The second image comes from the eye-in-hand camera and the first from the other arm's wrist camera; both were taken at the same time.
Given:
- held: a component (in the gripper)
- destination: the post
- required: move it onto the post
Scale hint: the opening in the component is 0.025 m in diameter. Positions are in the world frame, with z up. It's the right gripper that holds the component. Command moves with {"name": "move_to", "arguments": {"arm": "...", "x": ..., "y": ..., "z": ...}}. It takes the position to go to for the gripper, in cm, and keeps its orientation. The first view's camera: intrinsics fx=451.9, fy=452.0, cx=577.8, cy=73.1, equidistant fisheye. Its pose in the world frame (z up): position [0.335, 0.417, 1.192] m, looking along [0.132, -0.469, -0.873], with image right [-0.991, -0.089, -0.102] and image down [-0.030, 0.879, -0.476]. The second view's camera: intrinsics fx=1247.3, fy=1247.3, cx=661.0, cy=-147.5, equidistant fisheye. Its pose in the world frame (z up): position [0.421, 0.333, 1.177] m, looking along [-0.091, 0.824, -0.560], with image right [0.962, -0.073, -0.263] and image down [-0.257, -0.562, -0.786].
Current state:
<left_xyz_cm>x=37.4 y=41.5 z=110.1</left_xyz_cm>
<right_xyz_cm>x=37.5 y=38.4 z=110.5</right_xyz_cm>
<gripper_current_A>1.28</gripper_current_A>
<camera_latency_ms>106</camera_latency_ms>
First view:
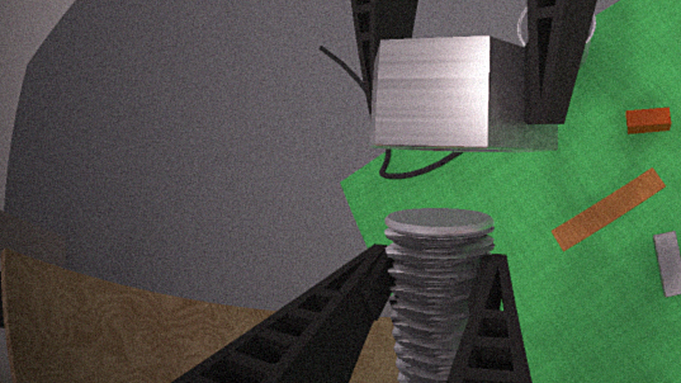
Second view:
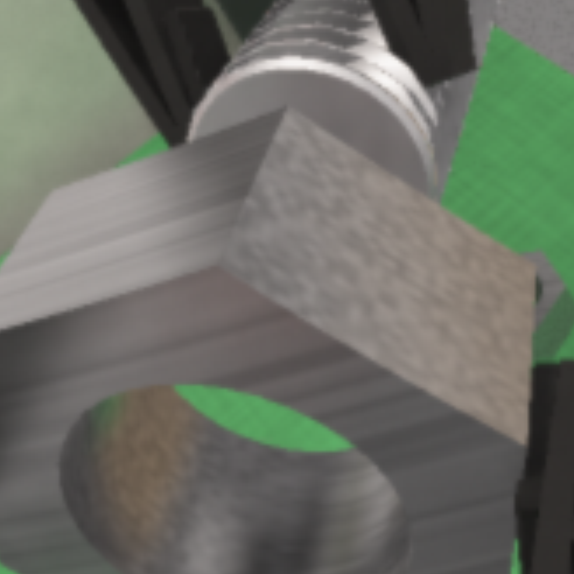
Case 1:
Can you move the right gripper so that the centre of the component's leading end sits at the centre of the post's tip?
{"name": "move_to", "arguments": {"arm": "right", "x": 37.6, "y": 40.0, "z": 110.7}}
